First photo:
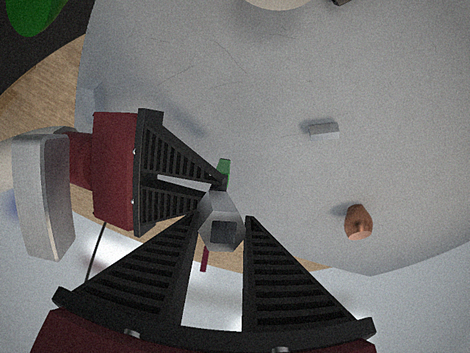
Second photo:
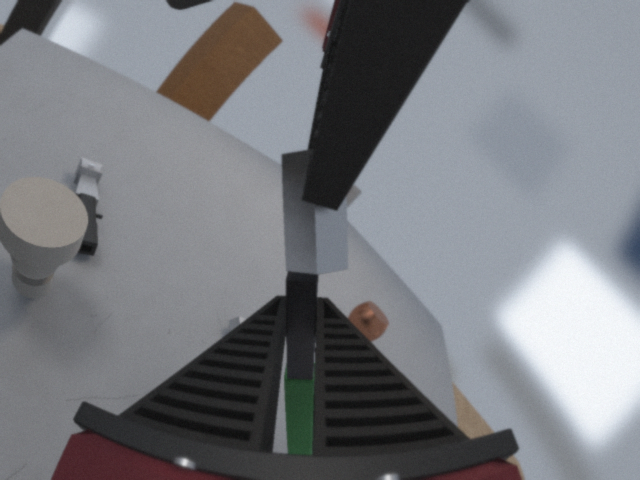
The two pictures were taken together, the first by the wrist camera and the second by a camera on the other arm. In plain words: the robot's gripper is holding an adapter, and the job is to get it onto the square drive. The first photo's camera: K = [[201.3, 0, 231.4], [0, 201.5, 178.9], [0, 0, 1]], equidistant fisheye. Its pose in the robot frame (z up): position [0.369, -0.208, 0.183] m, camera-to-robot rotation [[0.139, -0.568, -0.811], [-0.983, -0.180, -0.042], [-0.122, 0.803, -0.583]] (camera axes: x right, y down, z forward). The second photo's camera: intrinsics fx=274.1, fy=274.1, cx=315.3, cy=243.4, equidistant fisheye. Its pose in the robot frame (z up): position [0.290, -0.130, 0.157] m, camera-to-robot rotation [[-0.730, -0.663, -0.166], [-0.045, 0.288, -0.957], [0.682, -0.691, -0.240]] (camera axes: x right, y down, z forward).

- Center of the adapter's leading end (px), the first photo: (215, 206)
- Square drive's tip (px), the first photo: (216, 197)
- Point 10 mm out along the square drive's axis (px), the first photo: (215, 203)
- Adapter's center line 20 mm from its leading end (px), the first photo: (219, 220)
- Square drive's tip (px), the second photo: (302, 274)
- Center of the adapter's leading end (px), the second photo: (317, 266)
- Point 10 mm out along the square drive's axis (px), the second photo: (303, 243)
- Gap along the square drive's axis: 2.7 mm
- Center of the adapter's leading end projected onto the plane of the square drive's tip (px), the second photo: (316, 275)
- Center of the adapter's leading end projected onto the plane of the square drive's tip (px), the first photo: (216, 204)

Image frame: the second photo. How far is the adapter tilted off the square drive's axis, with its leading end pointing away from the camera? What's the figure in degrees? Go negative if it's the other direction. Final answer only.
-9

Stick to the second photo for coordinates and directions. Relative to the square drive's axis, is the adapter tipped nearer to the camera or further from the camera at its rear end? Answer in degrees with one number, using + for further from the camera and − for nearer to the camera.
9

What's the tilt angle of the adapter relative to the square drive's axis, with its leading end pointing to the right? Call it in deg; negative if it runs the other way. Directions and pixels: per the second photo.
4

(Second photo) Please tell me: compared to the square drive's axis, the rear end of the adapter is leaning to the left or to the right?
Left

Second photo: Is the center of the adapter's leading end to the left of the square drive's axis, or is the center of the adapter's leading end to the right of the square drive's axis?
Right

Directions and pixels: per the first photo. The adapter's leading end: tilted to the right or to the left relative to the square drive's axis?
Left
